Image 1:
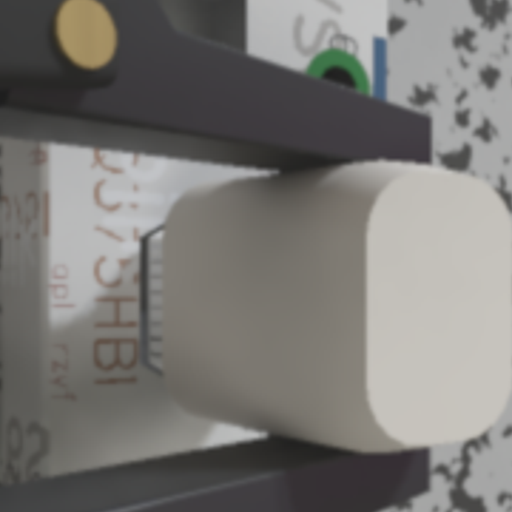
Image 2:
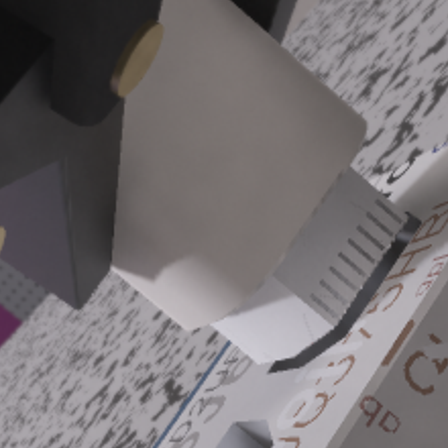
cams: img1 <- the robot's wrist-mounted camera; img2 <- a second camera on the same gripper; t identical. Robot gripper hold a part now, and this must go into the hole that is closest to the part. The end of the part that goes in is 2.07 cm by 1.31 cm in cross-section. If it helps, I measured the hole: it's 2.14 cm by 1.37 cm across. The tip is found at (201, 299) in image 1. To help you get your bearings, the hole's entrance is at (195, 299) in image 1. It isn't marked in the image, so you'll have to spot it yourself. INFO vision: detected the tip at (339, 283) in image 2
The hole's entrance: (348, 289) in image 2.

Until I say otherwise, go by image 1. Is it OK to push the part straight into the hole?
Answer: Yes. It's lined up and straight, so slide it straight in.
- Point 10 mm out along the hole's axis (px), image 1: (236, 301)
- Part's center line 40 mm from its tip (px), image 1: (404, 306)
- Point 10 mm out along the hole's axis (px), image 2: (278, 229)
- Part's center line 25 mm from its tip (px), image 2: (159, 130)
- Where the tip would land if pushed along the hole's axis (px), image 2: (347, 290)
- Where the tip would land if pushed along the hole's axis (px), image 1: (196, 299)
